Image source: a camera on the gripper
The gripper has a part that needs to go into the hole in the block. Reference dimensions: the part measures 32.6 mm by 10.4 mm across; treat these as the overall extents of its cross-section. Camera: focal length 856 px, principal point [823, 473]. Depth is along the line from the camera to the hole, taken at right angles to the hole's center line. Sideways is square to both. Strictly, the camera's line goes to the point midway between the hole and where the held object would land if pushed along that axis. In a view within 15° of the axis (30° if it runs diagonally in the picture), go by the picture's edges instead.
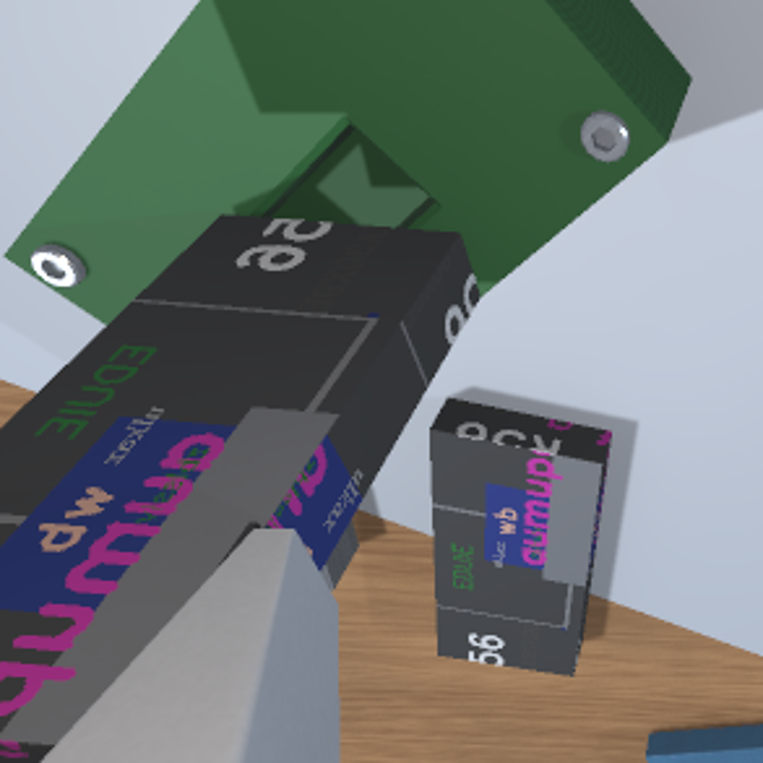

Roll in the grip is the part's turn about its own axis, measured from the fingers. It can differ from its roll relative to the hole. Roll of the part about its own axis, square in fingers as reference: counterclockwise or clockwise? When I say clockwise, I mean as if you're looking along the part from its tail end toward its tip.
clockwise
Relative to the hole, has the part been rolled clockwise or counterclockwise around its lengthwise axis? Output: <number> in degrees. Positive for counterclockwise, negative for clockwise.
-39
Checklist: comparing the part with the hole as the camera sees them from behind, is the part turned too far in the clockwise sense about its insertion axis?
Yes
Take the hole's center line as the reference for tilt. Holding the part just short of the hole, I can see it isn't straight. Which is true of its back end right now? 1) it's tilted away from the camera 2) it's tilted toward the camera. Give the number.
1
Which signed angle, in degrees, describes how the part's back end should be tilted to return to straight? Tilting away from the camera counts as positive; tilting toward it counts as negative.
-8°
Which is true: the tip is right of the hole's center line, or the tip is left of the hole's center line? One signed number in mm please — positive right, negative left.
4.7
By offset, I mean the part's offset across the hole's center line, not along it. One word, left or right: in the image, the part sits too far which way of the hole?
right
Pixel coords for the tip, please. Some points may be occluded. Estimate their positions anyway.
[355, 256]
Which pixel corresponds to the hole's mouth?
[314, 241]
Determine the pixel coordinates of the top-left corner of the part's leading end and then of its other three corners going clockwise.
[222, 213], [461, 232], [481, 296], [257, 278]
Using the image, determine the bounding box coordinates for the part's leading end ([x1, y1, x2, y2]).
[222, 213, 481, 296]
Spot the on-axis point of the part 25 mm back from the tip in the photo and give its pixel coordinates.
[261, 375]
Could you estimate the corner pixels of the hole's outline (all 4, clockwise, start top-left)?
[346, 126], [432, 205], [288, 339], [203, 276]
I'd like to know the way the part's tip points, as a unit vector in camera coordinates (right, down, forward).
[0.08, -0.74, 0.67]
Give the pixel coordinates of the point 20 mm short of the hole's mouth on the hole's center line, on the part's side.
[240, 316]
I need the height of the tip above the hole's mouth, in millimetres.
2.0
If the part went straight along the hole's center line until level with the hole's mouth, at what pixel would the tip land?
[361, 249]
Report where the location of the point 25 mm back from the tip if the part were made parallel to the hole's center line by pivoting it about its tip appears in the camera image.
[266, 355]
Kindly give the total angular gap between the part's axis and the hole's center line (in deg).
8
